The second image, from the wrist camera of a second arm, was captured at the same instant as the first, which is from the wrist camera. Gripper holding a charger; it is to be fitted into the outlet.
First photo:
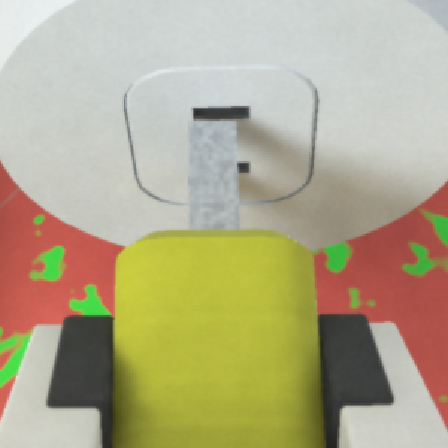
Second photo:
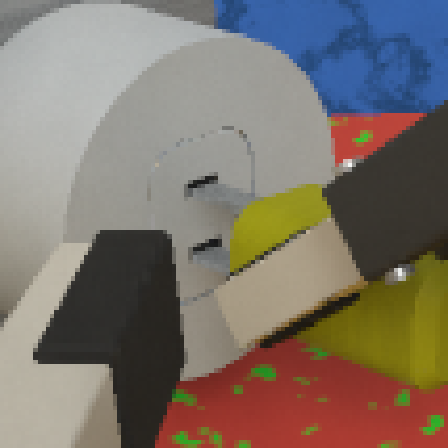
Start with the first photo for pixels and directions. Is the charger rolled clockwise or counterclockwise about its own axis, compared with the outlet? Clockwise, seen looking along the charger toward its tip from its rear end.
clockwise

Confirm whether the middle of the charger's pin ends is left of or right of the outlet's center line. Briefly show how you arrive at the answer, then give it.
Tip at (211, 150), outlet at (222, 141)
Gap along the axis ≈ 1.4 mm
Pushed straight in, it lands at (211, 142)
Its miss has a component of 11.1 px left
Scale that way ≈ 7.24 px/mm
Offset = 11.1 / 7.24 = 1.5 mm
Answer: left

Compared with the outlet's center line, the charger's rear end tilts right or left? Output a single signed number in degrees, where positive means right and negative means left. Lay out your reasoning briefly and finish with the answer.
Tip at (211, 150)
30 mm back along its center line: (215, 346)
If it were straight, that would be at (213, 346)
The difference has a component of 2.1 px right
At about 7.92 px/mm, that's 2.1 / 7.92 = 0.3 mm
Its rear end leans asin(0.3 / 30) = 1° that way, so its tip points left
Answer: 1

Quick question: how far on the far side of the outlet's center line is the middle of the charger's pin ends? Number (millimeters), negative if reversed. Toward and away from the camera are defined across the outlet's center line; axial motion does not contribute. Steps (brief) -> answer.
The first photo: tip at (211, 150), outlet at (222, 141)
The second photo: tip at (203, 221), outlet at (204, 217)
Let g be the gap along the axis, d the offset away from the first photo's camera, and s the offset to the right in the first photo
s ≈ -1.5 mm
In the first photo it looks 1.2 mm out along the axis: 0.81 g + 0.59 d = 1.2
In the second photo it looks 0.8 mm across the axis (down is positive): 0.86 d - 0.51 s = 0.8
Solving: g = 1.5 mm, d = 0.0 mm
Answer: 0.0
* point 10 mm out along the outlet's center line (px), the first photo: (223, 203)
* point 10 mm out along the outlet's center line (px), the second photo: (241, 231)
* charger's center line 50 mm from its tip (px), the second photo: (407, 296)
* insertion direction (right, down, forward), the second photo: [-0.80, -0.28, 0.54]
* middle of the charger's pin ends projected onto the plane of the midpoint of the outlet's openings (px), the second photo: (198, 219)

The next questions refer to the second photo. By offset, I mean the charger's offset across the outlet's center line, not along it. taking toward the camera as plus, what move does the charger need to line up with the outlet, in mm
-1.3 mm

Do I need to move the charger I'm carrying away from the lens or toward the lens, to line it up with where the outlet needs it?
I need to move it away from the lens.
